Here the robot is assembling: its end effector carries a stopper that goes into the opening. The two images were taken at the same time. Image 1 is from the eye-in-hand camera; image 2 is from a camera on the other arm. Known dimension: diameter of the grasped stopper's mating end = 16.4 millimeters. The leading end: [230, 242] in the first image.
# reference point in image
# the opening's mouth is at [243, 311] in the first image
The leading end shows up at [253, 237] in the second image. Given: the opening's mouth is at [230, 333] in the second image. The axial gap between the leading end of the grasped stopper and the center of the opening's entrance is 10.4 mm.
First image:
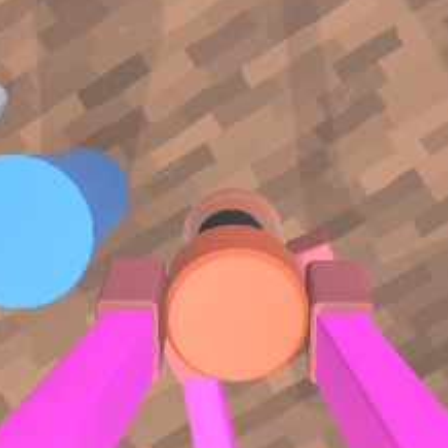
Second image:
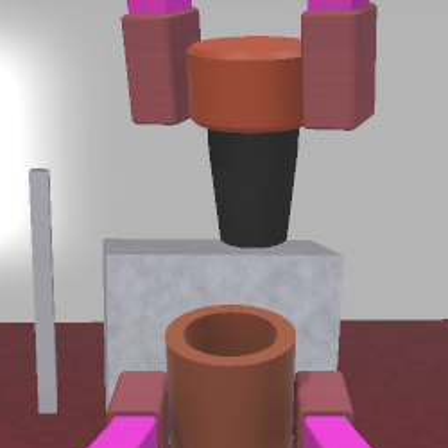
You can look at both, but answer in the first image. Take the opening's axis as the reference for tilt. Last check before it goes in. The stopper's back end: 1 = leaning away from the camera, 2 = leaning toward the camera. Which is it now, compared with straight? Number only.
2

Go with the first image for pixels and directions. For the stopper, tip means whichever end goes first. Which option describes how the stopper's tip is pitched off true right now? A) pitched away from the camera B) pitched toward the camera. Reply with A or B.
A

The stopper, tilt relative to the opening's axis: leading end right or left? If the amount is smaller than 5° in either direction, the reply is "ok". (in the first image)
ok

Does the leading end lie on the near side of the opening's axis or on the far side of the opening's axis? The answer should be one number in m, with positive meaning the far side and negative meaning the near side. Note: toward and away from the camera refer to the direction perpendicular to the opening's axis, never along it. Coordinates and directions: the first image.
-0.0201

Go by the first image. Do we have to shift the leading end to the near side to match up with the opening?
No
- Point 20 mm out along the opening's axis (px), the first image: [251, 360]
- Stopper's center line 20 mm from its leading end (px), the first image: [233, 283]
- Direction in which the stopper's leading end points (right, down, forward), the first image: [-0.04, -0.42, 0.91]
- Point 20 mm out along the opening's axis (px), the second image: [229, 227]
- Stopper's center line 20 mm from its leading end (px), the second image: [253, 130]
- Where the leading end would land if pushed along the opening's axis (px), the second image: [253, 287]
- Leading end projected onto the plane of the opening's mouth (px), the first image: [227, 221]
